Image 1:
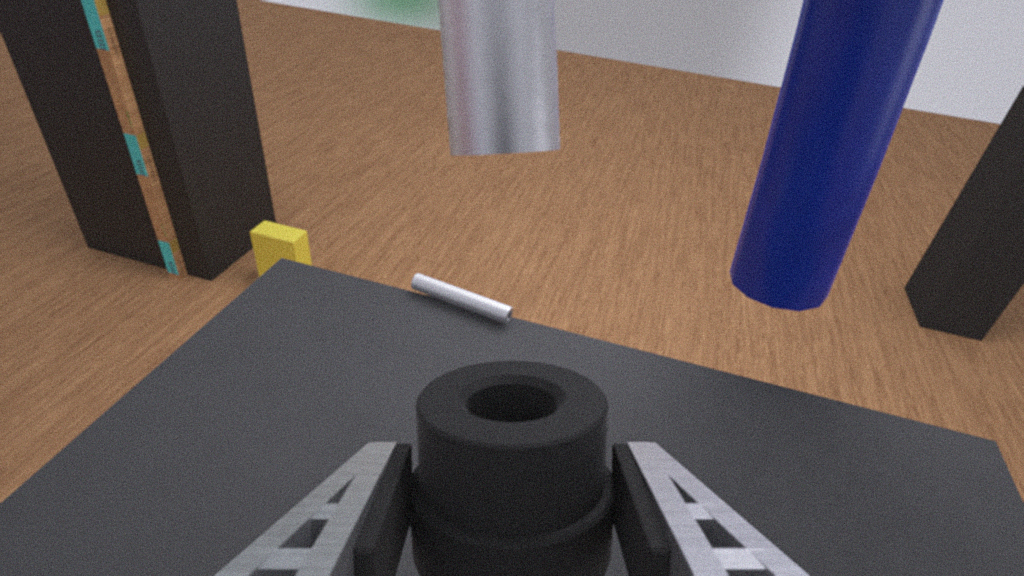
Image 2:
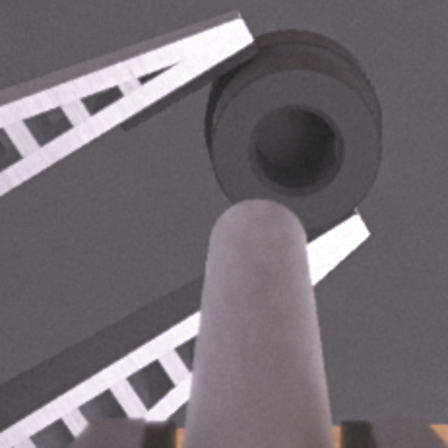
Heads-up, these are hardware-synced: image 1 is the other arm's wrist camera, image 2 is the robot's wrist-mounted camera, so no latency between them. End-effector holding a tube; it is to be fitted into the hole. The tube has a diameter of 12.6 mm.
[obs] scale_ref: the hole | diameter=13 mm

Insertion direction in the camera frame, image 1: [0.00, 0.96, 0.27]
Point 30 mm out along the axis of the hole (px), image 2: [304, 216]
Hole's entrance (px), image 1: [511, 396]

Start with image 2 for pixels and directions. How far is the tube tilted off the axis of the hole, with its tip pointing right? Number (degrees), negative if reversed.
0.0
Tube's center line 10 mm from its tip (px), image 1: [499, 59]

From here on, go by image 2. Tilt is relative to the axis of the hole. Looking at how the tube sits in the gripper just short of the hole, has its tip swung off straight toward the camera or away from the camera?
Its tip has swung 3.5° away from the camera.

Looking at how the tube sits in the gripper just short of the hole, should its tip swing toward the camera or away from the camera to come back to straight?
Its tip should swing 3.5° toward the camera.
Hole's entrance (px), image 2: [296, 151]
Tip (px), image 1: [505, 152]
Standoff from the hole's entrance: 33.8 mm
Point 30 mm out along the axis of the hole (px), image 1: [511, 179]
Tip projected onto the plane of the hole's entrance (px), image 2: [257, 167]
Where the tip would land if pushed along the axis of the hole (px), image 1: [506, 418]

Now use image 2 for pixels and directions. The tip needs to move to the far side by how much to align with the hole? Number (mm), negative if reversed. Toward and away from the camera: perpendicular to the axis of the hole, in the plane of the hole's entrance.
-2.2

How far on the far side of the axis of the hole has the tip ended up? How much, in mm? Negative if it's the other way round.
2.2
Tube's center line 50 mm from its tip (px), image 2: [258, 422]
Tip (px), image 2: [258, 246]
